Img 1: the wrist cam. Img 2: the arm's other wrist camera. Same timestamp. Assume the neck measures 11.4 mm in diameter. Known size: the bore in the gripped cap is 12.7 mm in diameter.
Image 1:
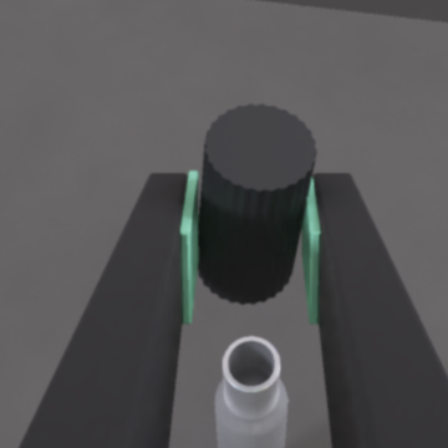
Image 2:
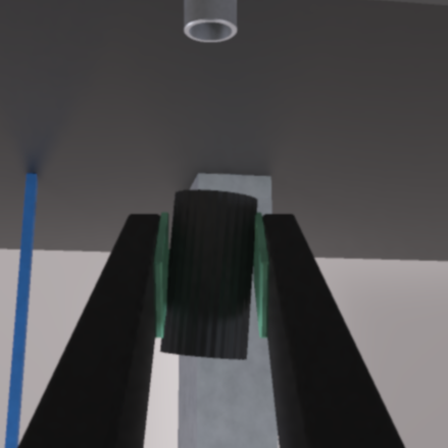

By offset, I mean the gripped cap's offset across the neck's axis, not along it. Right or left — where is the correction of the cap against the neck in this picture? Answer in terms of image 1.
Right
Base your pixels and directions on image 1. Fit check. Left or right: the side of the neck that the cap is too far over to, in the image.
Left
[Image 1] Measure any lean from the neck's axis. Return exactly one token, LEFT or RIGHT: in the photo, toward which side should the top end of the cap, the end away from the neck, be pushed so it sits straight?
LEFT
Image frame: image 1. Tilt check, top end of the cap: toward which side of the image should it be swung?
Left
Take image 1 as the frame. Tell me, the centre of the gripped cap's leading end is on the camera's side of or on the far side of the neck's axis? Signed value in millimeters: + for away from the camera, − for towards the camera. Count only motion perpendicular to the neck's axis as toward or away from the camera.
3.3
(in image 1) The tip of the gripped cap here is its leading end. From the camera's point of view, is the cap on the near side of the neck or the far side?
The far side.
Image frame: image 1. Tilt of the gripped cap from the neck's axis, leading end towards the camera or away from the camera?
Towards
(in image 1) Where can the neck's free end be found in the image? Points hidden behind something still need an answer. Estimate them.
[251, 363]
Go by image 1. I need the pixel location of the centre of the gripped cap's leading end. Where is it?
[244, 261]
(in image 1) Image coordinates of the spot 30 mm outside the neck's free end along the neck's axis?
[251, 293]
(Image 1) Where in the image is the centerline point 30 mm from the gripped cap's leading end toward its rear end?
[260, 149]
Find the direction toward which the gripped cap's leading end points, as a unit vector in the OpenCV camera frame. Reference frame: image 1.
[-0.08, 0.71, 0.70]
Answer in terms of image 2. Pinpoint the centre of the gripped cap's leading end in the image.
[216, 196]
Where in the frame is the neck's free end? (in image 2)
[210, 31]
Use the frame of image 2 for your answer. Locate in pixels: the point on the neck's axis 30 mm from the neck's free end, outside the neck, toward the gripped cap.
[210, 167]
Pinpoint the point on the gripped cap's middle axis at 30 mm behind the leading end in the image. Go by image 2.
[203, 350]
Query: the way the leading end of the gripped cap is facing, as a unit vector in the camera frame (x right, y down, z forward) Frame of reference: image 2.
[0.08, -0.96, 0.25]
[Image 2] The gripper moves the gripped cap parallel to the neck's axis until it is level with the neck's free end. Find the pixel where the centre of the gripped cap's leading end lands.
[216, 38]
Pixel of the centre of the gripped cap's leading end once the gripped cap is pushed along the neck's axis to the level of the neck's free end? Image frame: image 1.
[245, 347]
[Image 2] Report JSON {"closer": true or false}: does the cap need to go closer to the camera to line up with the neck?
{"closer": true}
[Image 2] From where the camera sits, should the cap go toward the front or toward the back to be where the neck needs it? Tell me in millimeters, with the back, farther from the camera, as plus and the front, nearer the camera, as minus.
-3.3 mm
